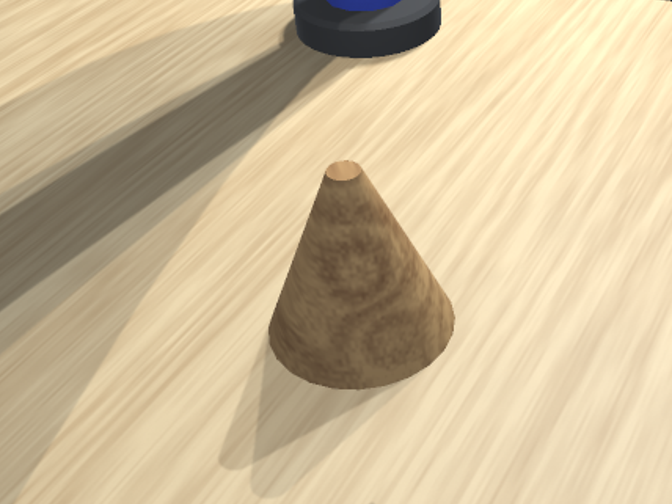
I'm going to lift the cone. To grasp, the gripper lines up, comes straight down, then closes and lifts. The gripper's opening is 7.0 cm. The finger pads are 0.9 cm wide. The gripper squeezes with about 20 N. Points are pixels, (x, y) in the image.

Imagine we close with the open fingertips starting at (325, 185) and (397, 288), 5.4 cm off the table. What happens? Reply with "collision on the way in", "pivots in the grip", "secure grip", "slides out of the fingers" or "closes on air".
secure grip
